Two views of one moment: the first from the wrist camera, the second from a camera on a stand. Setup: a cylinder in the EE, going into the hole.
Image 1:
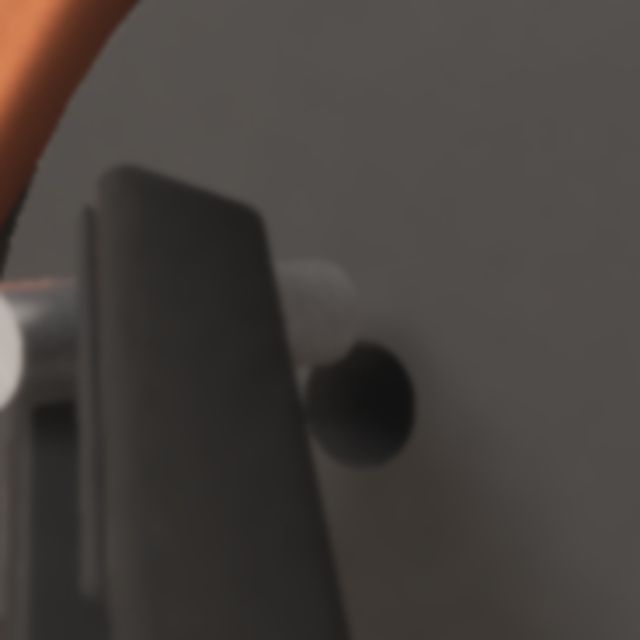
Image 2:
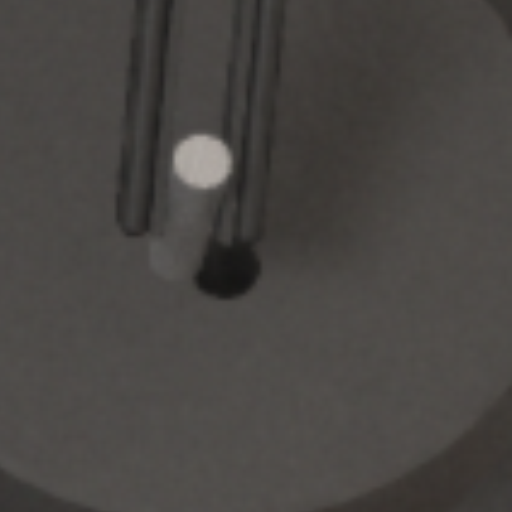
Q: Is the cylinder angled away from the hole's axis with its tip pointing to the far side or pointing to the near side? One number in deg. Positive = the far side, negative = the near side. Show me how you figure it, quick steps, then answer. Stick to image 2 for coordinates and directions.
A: If it were straight, the cylinder would be seen about 29° from end-on
It's seen about 25° from end-on
Its back end leans 29 - 25 = 4° to the near side, so its tip points to the far side
Answer: 4
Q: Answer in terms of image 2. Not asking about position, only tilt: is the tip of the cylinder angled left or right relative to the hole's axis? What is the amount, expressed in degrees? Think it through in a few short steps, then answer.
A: Tip at (175, 256)
30 mm back along its center line: (200, 168)
If it were straight, that would be at (169, 152)
The difference has a component of 29.9 px right
At about 7.23 px/mm, that's 29.9 / 7.23 = 4.1 mm
Its back end leans asin(4.1 / 30) = 8° that way, so its tip points left
Answer: 8° left
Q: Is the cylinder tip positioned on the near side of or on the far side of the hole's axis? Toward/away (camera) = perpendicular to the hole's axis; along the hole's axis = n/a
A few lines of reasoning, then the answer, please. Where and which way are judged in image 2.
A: Image 2: tip at (175, 256), hole at (225, 268)
Image 1: tip at (318, 312), hole at (358, 403)
Let g be the gap along the axis, d the offset away from image 2's camera, and s the offset to the right in image 2
s ≈ -7.2 mm
In image 2 it looks 2.0 mm out along the axis: 0.48 g + 0.88 d + 0.01 s = 2.0
In image 1 it looks 2.3 mm out along the axis: 0.52 g - 0.65 d + 0.55 s = 2.3
Solving: g = 8.9 mm, d = -2.5 mm
Answer: Near side
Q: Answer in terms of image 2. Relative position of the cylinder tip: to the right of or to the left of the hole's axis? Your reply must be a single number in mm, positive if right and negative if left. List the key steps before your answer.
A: Tip at (175, 256), hole at (225, 268)
Gap along the axis ≈ 8.9 mm
Pushed straight in, it lands at (177, 285)
Its miss has a component of 48.7 px left
Scale that way ≈ 6.81 px/mm
Offset = 48.7 / 6.81 = 7.2 mm
Answer: -7.2
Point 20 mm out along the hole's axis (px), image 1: (211, 416)
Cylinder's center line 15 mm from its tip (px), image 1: (176, 327)
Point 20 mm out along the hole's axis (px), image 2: (222, 201)
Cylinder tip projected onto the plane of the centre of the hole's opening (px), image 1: (378, 311)
